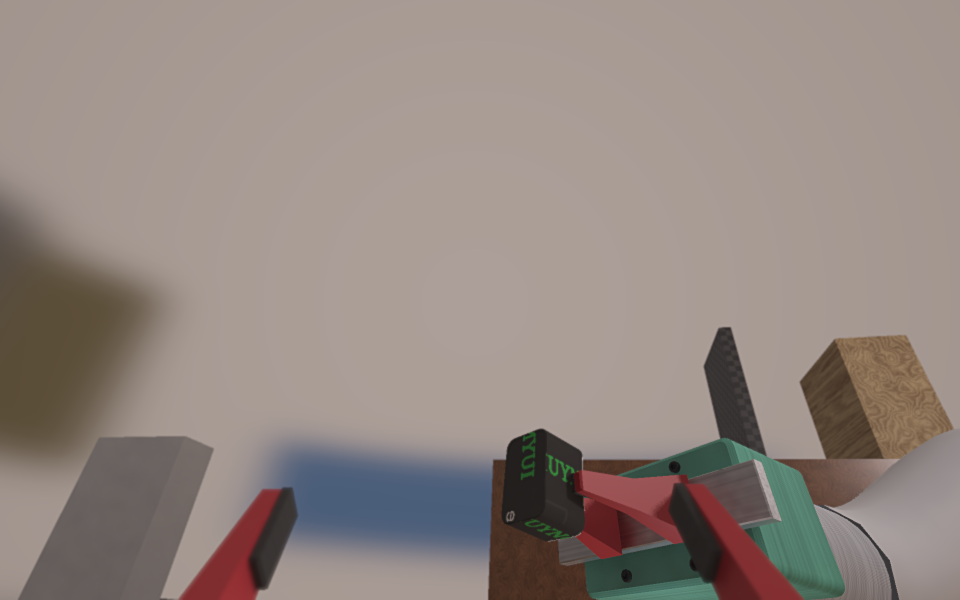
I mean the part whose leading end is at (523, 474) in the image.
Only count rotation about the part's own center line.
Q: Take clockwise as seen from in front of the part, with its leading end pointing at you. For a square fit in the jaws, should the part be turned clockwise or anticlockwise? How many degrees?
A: 0°
